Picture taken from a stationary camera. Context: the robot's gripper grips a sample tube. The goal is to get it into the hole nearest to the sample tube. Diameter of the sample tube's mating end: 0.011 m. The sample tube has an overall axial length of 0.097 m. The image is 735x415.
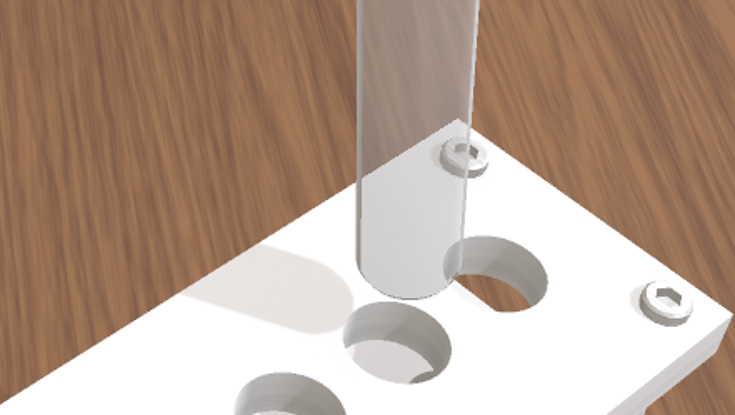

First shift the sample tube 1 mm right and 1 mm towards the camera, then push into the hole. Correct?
No. Swing the sample tube's rear end 9° right and 8° away from the camera, pivoting on its tip. Then make that move, and guide it straight in.

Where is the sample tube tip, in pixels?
[408, 263]

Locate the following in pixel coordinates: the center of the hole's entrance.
[396, 341]

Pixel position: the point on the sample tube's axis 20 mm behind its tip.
[413, 135]

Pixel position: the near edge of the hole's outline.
[385, 380]

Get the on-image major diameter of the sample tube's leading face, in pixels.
95

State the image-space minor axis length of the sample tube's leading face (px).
73

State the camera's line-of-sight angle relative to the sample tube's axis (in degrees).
39

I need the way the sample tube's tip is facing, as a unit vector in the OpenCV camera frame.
[0.11, 0.66, 0.74]

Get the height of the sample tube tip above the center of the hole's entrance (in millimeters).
11

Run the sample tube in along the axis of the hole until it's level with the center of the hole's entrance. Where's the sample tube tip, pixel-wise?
[389, 331]

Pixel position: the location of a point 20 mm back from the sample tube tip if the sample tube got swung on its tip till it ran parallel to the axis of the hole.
[448, 123]
